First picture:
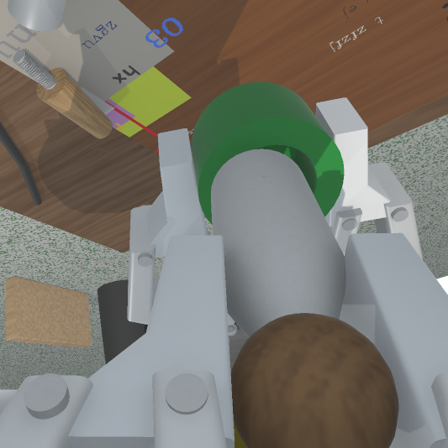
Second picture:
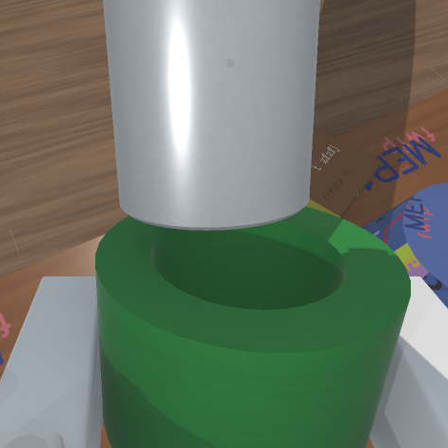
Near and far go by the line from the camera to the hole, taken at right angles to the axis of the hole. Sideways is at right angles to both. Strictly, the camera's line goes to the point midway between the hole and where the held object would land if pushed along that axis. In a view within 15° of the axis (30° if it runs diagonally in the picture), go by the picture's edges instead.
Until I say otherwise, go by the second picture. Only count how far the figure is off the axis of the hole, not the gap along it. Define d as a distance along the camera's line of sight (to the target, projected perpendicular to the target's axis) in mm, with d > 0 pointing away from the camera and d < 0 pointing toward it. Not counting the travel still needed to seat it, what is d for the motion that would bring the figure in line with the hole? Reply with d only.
-2.0
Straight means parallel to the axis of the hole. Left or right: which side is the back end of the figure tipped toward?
Left
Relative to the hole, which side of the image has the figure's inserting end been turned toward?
Right
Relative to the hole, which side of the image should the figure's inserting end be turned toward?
Left
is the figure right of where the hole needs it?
no
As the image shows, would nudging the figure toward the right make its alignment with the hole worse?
No
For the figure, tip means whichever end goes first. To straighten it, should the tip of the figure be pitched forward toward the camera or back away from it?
The tip should be pitched back away from the camera.
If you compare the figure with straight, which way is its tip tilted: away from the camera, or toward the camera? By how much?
Toward the camera, 7 degrees
